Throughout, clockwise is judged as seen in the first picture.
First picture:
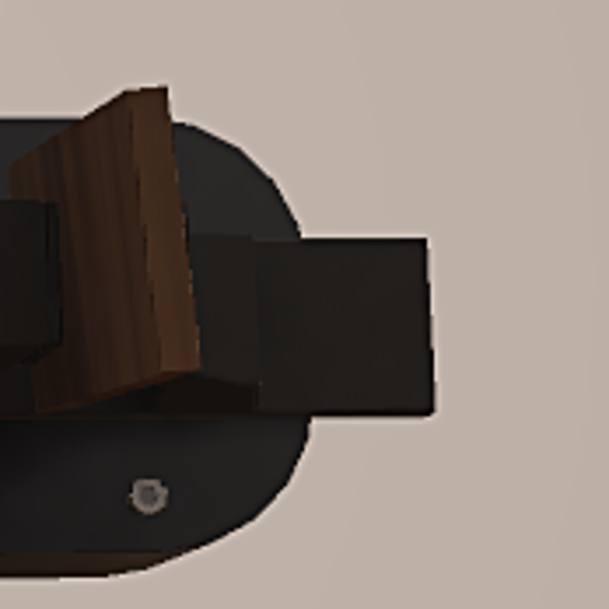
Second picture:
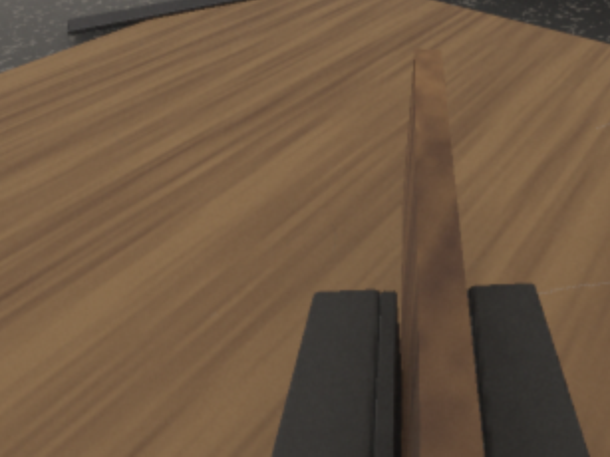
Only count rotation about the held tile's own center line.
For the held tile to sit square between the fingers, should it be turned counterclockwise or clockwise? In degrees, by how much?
6° clockwise
